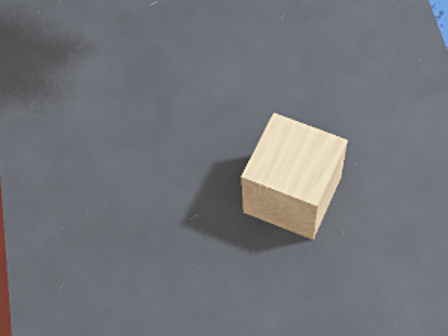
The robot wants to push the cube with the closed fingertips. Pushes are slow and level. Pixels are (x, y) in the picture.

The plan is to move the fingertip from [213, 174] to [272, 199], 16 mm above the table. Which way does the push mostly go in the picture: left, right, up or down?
right

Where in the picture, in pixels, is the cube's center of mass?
[293, 177]

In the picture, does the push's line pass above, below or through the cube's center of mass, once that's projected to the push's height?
Below it

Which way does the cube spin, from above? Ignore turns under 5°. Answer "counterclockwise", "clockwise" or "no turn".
counterclockwise
